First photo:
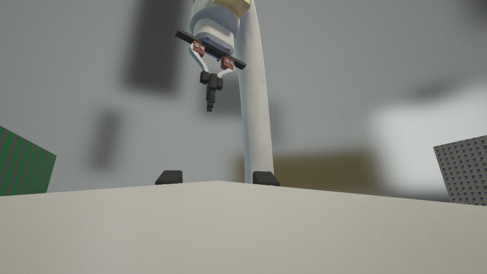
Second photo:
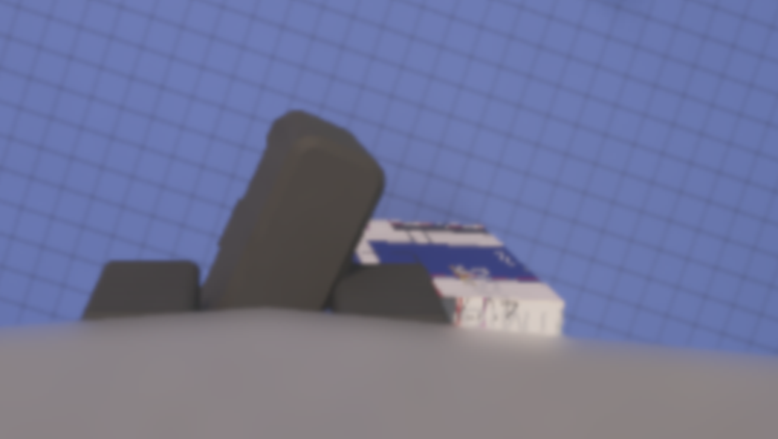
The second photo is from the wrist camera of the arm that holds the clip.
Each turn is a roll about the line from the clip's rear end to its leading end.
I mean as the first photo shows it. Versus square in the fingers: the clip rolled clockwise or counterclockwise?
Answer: counterclockwise
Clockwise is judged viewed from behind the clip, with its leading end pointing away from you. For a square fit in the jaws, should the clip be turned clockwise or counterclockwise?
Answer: counterclockwise
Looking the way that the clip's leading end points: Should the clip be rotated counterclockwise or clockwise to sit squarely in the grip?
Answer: counterclockwise
